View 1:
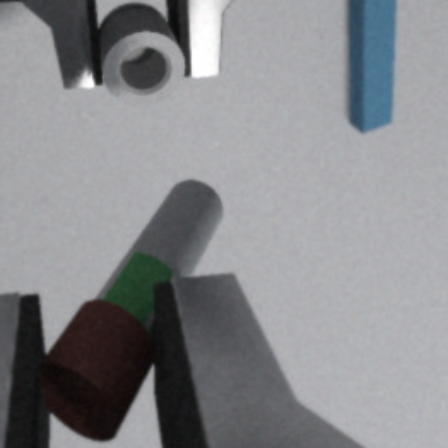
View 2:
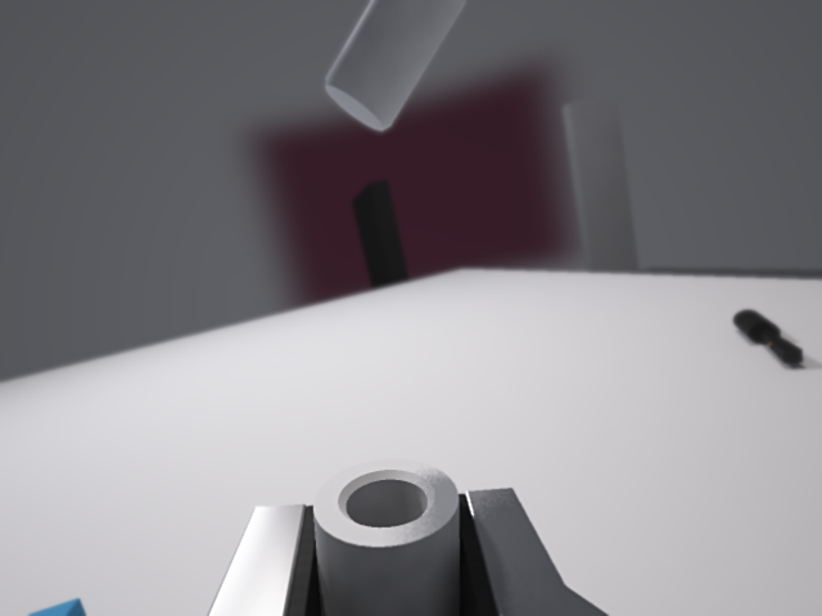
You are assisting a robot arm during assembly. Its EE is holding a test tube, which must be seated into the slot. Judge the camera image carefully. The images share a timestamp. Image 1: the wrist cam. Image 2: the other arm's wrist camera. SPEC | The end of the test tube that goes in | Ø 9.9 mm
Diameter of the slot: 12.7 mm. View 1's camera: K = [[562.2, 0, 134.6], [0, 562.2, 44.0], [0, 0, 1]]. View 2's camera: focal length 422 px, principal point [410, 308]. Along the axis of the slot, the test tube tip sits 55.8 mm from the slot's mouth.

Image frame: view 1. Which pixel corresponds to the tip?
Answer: [198, 201]
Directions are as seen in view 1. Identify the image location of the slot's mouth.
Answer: [144, 70]
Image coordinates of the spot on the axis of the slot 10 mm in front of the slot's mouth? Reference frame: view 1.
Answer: [149, 87]
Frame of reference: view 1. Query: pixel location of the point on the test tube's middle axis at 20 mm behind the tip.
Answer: [147, 283]
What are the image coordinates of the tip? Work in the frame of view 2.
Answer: [355, 109]
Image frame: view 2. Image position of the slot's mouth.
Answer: [386, 495]
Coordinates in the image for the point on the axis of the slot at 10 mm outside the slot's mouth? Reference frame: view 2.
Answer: [384, 434]
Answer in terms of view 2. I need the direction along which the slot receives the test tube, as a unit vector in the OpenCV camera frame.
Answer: [0.03, 0.99, 0.16]
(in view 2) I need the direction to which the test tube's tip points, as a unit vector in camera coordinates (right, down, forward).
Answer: [-0.54, 0.84, 0.09]
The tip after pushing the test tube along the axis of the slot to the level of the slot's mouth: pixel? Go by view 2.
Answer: [374, 501]
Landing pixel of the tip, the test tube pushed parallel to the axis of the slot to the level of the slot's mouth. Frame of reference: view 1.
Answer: [151, 65]
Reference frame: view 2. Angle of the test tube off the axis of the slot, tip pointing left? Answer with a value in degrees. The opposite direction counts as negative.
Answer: 34
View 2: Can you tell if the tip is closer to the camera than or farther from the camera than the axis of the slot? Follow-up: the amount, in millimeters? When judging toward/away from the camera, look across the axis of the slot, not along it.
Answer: 1.3 mm closer
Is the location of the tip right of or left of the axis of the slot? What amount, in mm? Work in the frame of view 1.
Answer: 2.2 mm right
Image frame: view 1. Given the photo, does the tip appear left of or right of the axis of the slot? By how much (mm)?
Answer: 2.2 mm right
